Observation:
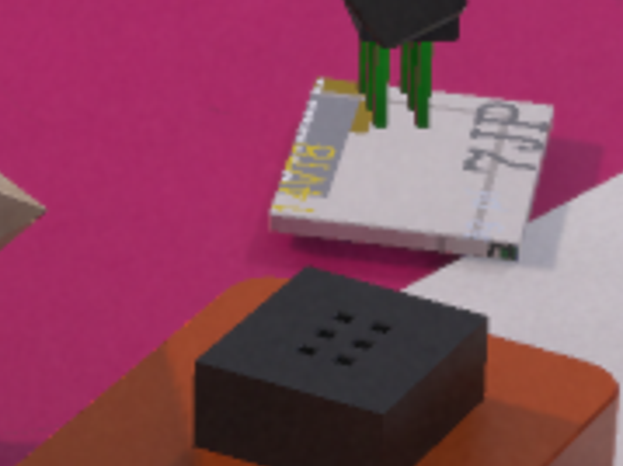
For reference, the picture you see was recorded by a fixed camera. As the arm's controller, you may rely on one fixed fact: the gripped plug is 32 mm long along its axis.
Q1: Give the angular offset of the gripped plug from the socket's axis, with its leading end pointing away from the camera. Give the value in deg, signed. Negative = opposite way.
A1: -2

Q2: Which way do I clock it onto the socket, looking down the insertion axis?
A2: Clockwise

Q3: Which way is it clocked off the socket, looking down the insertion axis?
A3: Counterclockwise

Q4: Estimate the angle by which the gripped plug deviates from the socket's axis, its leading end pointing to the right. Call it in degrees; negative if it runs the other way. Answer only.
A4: 0
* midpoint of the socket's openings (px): x=344, y=338
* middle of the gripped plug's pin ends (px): x=393, y=108
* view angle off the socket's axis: 62 degrees
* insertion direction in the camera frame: [-0.13, 0.81, 0.57]
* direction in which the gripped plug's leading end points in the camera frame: [-0.12, 0.83, 0.54]
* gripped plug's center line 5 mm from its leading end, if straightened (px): x=395, y=52
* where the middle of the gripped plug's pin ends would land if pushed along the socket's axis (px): x=382, y=342
